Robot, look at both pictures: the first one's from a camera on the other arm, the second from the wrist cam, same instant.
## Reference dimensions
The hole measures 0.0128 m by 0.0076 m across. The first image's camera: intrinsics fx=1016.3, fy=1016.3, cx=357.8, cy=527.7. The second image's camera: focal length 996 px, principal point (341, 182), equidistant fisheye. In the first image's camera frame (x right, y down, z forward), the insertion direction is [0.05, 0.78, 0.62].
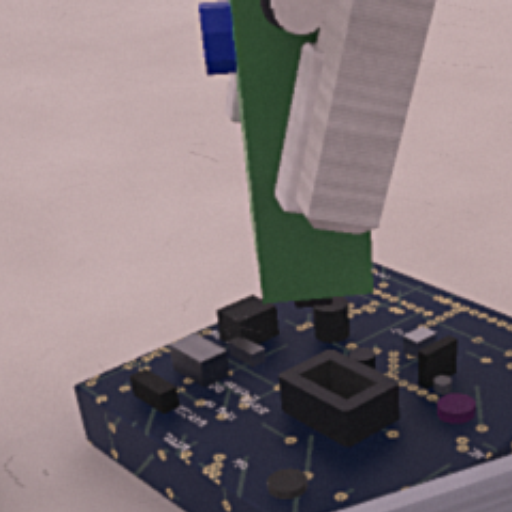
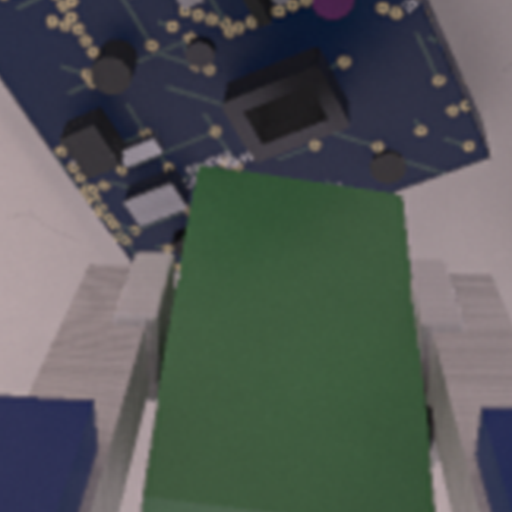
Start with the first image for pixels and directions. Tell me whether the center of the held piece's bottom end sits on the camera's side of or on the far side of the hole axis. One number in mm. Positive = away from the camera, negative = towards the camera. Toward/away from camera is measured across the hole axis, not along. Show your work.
The first image: tip at (310, 291), hole at (337, 378)
The second image: tip at (293, 199), hole at (285, 115)
Let g be the gap along the axis, d the offset away from the first image's camera, and s the offset to the right in the first image
s ≈ -3.6 mm
In the first image it looks 14.4 mm out along the axis: 0.86 g + 0.5 d + 0.01 s = 14.4
In the second image it looks 2.4 mm across the axis (right is positive): -0.99 d + 0.16 s = 2.4
Solving: g = 18.5 mm, d = -3.0 mm
Final answer: -3.0

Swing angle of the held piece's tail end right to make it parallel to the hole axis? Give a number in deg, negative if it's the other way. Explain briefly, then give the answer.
Tip at (310, 291)
30 mm back along its center line: (297, 102)
If it were straight, that would be at (294, 101)
The difference has a component of 2.2 px right
At about 6.86 px/mm, that's 2.2 / 6.86 = 0.3 mm
Its tail end leans asin(0.3 / 30) = 1° that way, so its tip points left
Final answer: -1

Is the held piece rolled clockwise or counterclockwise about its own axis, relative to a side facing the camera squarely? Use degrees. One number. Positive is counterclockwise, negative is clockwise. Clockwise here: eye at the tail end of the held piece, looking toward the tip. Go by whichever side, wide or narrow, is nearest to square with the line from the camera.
+4

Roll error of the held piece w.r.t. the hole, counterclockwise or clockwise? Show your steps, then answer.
Across its tip, its midline runs from (293, 293) to (327, 290)
Matched to the hole, that would run from (297, 297) to (323, 286)
So it's rolled about 35° clockwise
Final answer: Clockwise

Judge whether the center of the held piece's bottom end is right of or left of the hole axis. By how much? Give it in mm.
Left, 3.6 mm

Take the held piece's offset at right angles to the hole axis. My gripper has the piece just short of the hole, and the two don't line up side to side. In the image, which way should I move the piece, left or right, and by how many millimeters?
Right, 3.6 mm

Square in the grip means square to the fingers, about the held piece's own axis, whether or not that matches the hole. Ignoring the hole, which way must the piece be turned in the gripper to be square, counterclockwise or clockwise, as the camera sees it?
It must be turned counterclockwise in the gripper.

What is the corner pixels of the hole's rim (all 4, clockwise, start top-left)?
(298, 374), (329, 359), (378, 383), (346, 399)

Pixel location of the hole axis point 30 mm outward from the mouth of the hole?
(326, 215)

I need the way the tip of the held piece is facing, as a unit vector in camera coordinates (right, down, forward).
[0.04, 0.77, 0.63]

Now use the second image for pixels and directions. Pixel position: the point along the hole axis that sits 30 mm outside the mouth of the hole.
(276, 222)

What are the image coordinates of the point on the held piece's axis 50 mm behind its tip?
(284, 441)

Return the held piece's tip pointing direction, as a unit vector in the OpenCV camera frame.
[-0.01, -0.57, 0.82]

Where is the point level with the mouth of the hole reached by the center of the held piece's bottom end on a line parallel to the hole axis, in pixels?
(297, 136)

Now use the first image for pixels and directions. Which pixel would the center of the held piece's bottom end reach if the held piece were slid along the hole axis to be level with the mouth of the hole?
(318, 389)
